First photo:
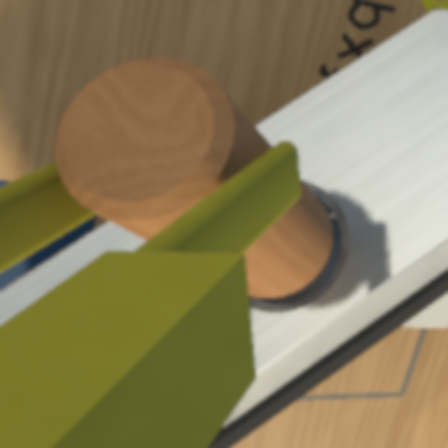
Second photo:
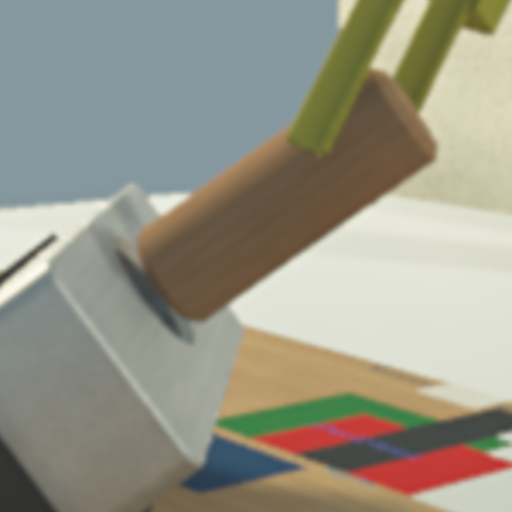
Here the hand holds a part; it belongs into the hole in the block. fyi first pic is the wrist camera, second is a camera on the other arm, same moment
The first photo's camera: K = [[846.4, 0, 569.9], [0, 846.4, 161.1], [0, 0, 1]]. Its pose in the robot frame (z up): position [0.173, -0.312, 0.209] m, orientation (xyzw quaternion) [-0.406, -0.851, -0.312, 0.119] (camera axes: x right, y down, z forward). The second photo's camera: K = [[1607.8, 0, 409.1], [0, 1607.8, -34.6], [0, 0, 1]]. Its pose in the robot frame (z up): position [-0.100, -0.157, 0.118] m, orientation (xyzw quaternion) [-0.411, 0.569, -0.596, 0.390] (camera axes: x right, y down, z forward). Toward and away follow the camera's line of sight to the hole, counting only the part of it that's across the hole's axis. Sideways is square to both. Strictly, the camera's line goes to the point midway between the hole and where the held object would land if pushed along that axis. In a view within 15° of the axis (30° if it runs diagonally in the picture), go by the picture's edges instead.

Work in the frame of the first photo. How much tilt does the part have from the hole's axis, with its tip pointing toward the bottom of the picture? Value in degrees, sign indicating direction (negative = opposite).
4
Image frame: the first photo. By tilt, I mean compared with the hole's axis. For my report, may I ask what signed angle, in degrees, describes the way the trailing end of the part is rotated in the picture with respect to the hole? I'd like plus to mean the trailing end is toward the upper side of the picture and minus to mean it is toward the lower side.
+4°
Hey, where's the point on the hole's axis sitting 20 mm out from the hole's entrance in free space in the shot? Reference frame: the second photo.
(230, 231)
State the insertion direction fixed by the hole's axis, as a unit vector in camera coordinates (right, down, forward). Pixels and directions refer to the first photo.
[0.00, 0.26, 0.96]
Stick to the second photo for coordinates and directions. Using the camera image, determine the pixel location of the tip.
(165, 280)
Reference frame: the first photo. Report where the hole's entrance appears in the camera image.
(281, 244)
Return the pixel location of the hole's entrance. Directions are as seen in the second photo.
(154, 289)
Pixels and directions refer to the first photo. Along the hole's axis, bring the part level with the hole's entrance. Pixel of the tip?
(281, 244)
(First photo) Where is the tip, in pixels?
(276, 242)
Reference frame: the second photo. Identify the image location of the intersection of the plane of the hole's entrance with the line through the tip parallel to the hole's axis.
(154, 289)
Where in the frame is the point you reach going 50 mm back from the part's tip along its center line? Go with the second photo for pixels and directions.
(360, 144)
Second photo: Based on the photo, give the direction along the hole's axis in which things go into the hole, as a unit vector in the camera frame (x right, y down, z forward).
[-0.80, 0.60, -0.04]
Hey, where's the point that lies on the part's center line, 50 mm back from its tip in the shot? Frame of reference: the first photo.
(178, 162)
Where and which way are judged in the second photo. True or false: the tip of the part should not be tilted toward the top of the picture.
True
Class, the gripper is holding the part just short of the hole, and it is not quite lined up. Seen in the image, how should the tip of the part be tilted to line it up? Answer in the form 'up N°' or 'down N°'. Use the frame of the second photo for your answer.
down 2°
